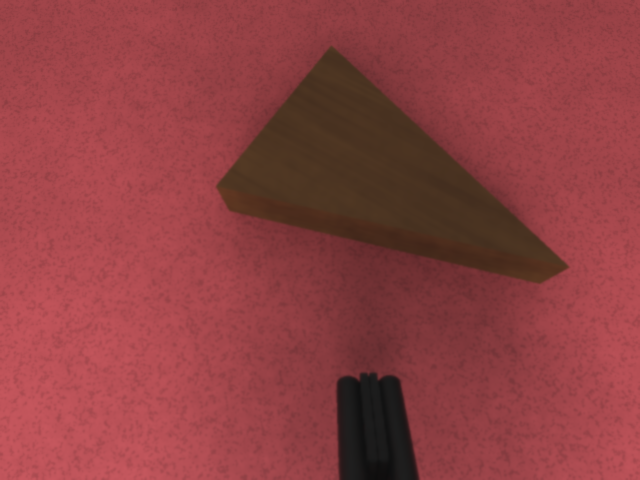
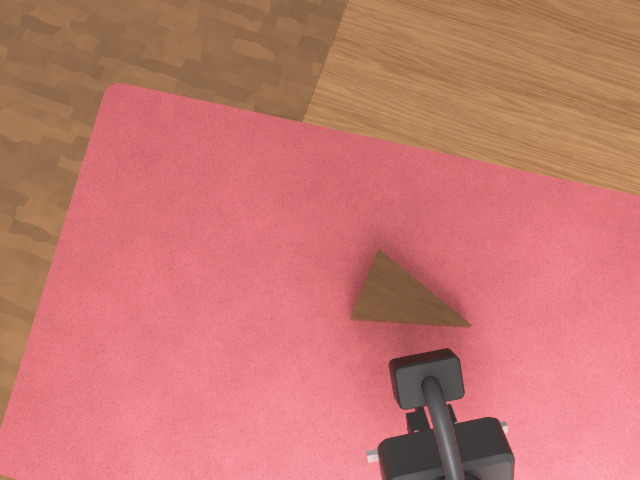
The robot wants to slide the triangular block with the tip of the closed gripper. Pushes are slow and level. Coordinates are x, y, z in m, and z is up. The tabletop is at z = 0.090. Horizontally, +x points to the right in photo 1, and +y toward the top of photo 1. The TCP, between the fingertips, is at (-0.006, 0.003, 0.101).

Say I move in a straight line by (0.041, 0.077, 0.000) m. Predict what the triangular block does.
It slides, and turns counterclockwise by about 40° (seen from above).

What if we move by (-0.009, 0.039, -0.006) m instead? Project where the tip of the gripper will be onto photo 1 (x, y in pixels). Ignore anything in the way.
(334, 270)

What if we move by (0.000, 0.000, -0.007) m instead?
(365, 393)
